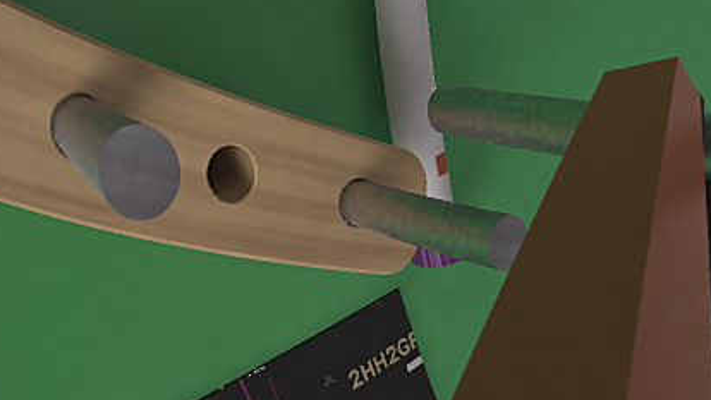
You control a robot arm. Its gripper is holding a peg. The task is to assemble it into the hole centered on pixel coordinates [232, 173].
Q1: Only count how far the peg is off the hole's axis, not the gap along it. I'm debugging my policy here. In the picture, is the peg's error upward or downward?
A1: Upward
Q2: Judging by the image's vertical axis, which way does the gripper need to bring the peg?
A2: Down
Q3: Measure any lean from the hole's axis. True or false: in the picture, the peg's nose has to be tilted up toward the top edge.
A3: False
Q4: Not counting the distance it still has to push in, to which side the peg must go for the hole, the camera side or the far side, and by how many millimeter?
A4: To the camera side, 29 mm.
